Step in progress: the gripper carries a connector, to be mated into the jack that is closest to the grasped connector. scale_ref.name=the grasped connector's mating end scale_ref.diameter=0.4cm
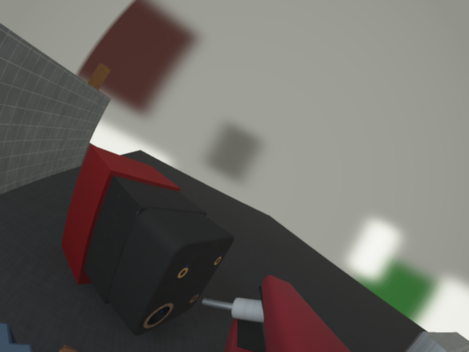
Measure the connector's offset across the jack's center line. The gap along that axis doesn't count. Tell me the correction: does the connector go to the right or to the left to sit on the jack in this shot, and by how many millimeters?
To the right, 4 millimeters
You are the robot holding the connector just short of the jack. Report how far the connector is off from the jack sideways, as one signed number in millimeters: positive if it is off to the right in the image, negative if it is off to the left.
-4 mm
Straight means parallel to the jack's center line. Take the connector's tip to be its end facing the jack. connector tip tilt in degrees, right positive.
-25
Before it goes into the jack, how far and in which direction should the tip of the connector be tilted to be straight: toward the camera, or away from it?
20° toward the camera
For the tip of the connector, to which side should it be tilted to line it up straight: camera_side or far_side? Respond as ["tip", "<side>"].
["tip", "camera_side"]
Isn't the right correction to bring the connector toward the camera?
Yes
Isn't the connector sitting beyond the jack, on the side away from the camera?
Yes
